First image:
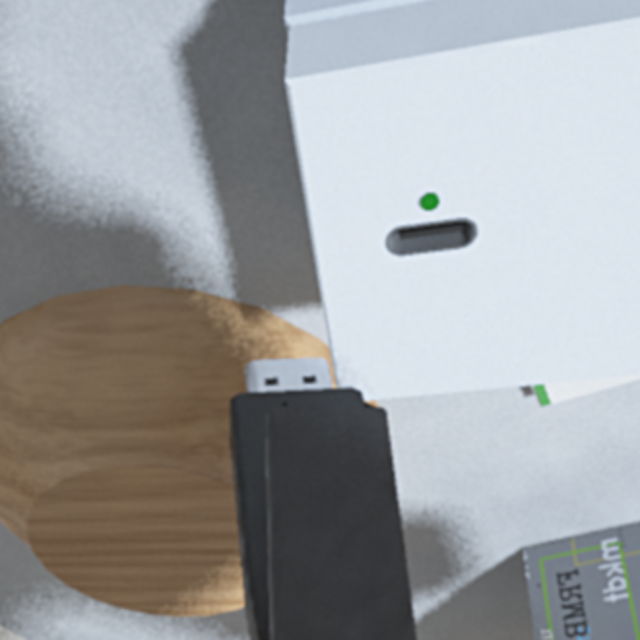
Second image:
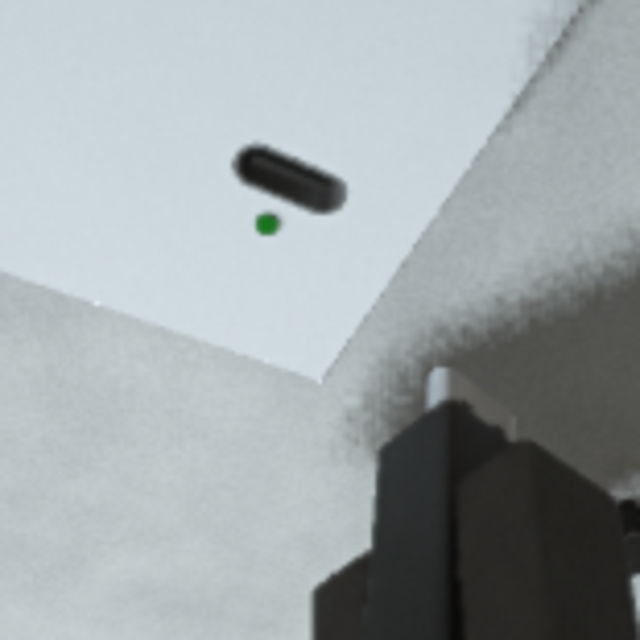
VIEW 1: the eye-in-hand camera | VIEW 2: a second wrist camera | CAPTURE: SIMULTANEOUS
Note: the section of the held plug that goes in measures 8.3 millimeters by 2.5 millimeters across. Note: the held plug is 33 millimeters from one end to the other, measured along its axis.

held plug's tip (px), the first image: (286, 366)
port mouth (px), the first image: (431, 237)
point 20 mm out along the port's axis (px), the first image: (440, 371)
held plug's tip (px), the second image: (471, 398)
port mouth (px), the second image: (290, 180)
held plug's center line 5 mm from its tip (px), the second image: (470, 444)
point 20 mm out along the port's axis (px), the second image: (302, 360)
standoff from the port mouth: 17.4 mm
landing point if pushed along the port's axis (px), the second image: (445, 248)
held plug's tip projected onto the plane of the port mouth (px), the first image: (293, 254)
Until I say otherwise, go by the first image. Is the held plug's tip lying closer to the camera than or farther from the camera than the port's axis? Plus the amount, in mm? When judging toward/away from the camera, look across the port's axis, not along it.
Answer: farther, 1.2 mm
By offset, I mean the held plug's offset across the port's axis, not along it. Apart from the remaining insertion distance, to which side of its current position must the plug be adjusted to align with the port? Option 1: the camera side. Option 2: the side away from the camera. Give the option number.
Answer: 1
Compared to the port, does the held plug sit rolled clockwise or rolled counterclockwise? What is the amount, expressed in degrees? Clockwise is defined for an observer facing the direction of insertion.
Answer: clockwise, 12°
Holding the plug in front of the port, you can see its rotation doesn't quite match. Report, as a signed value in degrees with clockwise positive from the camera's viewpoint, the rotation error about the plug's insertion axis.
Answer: +12 degrees
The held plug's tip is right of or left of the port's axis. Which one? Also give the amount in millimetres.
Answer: left, 14.7 mm
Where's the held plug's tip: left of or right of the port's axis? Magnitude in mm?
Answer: left, 14.7 mm
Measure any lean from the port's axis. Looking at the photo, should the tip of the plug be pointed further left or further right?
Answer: It should be pointed further right.
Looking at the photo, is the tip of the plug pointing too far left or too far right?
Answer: It's pointing too far left.
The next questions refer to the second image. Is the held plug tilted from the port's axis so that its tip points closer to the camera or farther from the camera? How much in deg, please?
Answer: farther, 5°
